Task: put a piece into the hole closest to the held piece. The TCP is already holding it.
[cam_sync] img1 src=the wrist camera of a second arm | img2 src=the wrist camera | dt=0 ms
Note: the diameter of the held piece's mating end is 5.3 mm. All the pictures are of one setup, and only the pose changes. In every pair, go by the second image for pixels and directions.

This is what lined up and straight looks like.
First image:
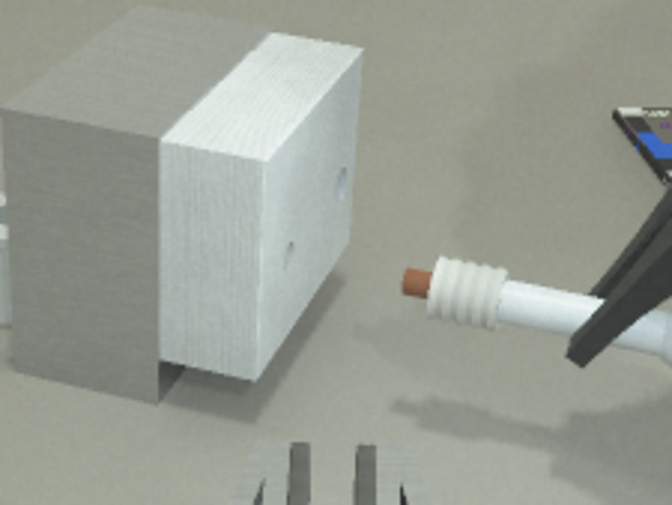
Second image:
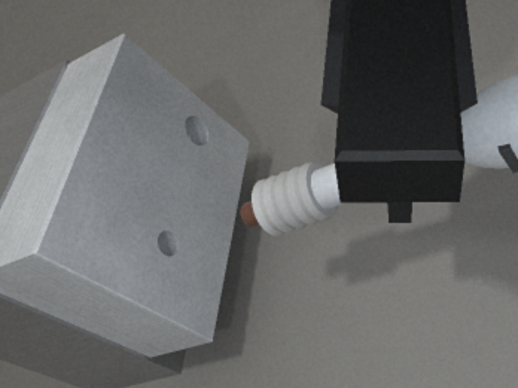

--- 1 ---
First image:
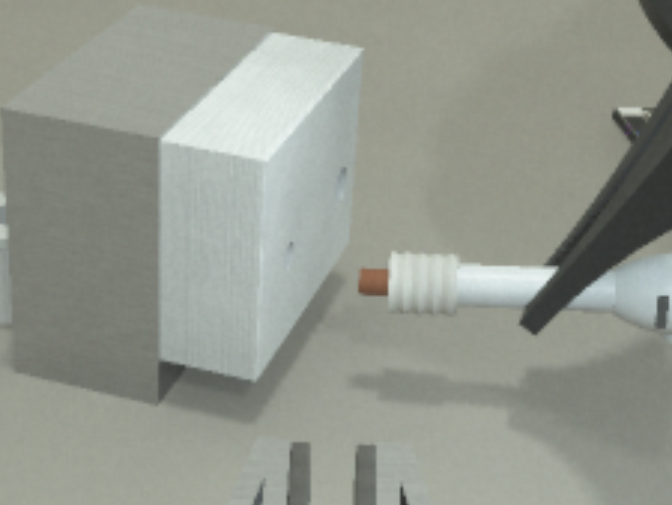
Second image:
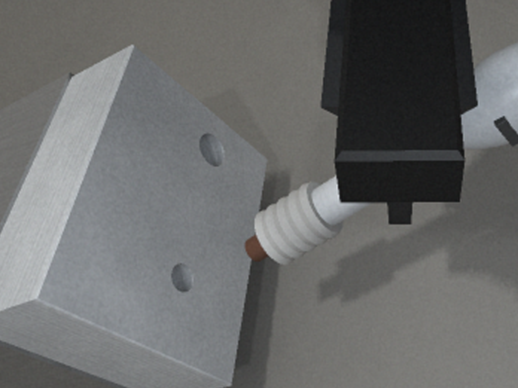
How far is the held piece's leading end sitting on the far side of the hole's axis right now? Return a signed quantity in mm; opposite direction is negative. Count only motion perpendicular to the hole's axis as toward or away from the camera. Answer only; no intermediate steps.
7.2
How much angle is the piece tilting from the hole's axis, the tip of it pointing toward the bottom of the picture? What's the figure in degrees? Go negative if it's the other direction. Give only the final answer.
12
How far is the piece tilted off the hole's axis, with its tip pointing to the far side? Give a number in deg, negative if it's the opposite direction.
-4
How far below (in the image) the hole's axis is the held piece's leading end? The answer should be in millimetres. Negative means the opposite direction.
-0.9

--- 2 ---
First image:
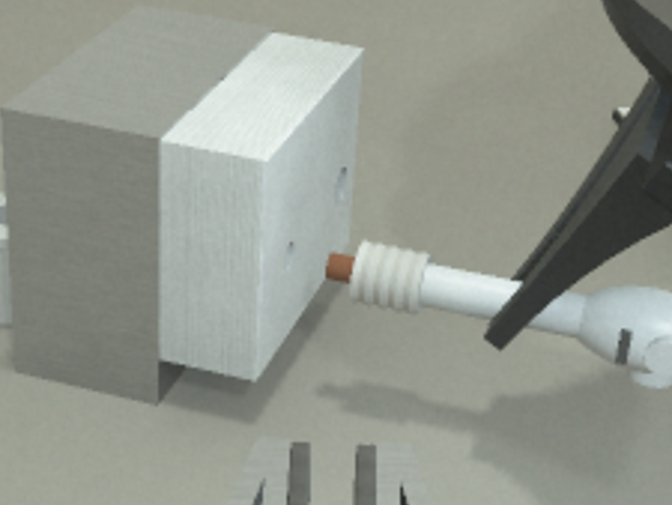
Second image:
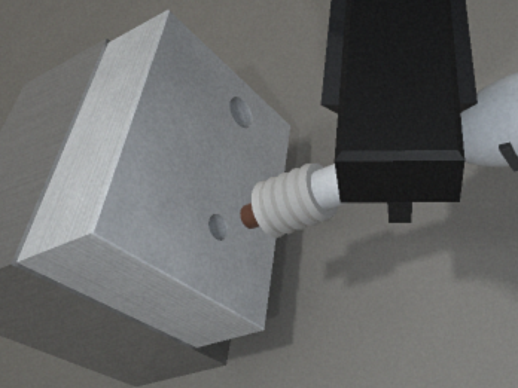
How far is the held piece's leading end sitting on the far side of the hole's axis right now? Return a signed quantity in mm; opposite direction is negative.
-0.2
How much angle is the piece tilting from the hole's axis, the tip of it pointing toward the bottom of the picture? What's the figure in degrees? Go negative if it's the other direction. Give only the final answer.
0
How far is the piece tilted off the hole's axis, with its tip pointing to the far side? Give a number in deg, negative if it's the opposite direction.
0
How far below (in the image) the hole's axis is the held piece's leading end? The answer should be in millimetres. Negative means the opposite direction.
0.1

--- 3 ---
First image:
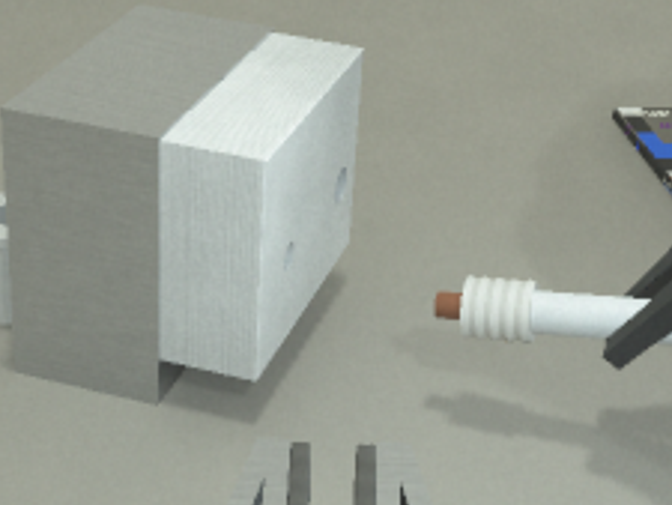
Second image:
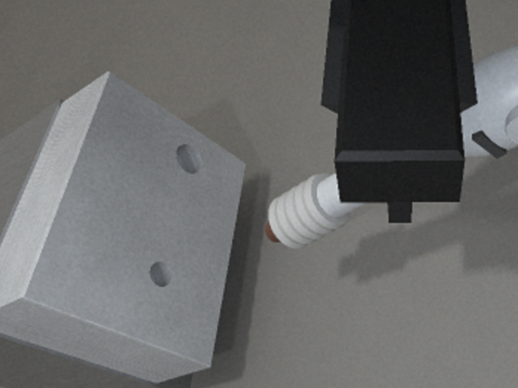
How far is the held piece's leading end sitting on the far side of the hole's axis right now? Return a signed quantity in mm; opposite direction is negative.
7.4
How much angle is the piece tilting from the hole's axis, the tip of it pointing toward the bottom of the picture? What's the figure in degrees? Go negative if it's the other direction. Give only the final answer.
5
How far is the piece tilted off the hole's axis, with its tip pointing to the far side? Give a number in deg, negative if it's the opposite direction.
7

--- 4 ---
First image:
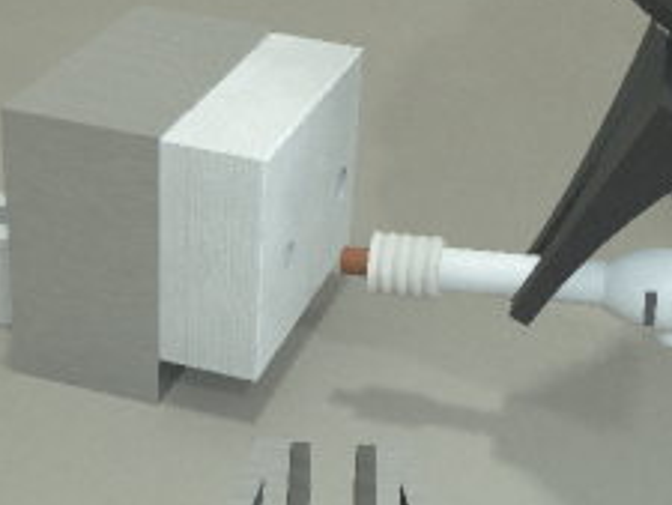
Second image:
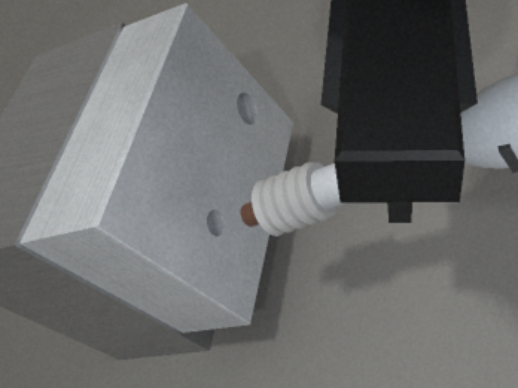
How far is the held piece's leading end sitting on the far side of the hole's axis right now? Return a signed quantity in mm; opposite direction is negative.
-3.1
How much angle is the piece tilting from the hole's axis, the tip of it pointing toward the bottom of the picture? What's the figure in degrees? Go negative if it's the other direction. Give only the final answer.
6
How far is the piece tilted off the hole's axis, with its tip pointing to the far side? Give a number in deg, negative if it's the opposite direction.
1
